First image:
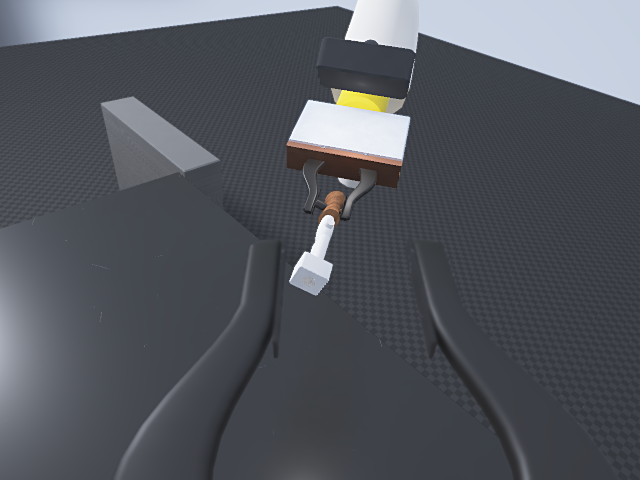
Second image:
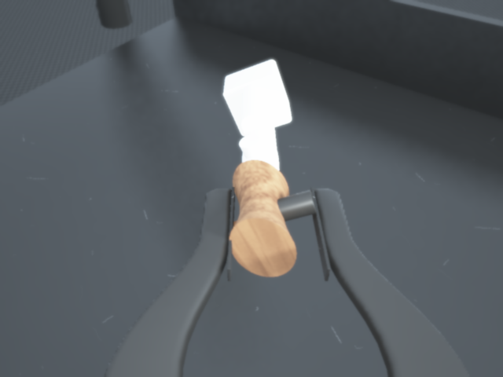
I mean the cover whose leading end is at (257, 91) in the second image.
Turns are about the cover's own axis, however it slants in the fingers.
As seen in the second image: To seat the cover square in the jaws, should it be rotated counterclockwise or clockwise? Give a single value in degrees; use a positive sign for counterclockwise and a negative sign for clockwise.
-20.6

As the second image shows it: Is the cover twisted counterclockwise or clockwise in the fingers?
Counterclockwise

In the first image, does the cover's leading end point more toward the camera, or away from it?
Toward
